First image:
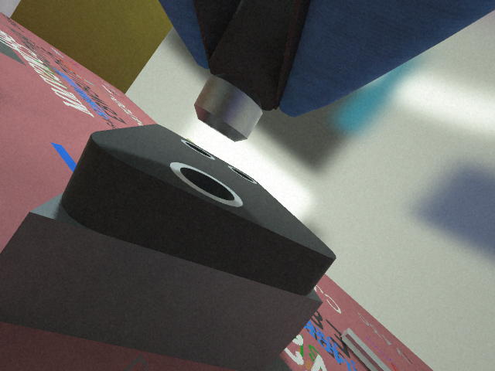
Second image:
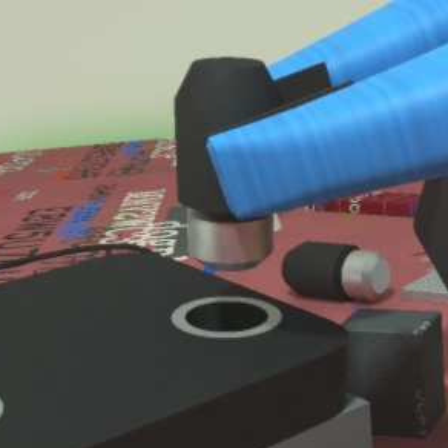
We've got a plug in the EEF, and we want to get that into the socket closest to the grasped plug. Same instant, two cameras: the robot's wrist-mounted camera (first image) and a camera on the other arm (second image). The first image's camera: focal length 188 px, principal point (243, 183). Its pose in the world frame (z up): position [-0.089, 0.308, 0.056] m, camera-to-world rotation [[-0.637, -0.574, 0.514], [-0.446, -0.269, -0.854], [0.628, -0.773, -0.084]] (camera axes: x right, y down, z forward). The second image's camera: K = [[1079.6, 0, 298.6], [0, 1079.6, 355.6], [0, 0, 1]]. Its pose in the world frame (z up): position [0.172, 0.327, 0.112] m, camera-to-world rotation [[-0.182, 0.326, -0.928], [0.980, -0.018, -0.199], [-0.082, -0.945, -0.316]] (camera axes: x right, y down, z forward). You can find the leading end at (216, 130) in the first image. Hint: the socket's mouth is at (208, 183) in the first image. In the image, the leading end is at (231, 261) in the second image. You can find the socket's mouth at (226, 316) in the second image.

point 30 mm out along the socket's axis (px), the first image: (260, 95)
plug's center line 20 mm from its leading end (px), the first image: (252, 69)
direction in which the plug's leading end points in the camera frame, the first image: [-0.52, 0.84, 0.14]
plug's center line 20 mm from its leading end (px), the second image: (229, 169)
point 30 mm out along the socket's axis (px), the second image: (224, 185)
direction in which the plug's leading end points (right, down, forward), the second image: [-0.01, 0.91, 0.41]
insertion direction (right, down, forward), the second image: [-0.01, 0.91, 0.41]
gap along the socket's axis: 15.0 mm
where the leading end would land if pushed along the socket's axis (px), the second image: (232, 326)
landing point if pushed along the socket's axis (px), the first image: (192, 173)
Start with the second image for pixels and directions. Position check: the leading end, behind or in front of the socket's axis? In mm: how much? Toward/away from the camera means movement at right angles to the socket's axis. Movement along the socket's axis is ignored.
6.0 mm in front
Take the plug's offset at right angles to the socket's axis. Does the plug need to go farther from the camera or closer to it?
Farther from the camera, by 6.0 mm.
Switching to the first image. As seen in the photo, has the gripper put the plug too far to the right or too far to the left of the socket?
It has put it too far to the left.
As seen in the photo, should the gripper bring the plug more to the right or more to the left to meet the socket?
It should bring it more to the right.
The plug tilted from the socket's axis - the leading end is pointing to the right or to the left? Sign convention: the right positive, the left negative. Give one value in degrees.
0
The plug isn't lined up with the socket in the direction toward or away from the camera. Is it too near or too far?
Too far
